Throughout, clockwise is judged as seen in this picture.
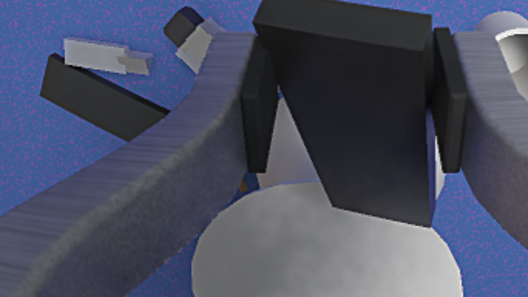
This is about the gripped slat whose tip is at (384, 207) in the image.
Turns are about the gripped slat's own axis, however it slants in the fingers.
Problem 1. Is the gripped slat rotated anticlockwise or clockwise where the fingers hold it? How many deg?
Clockwise, 16.0 degrees
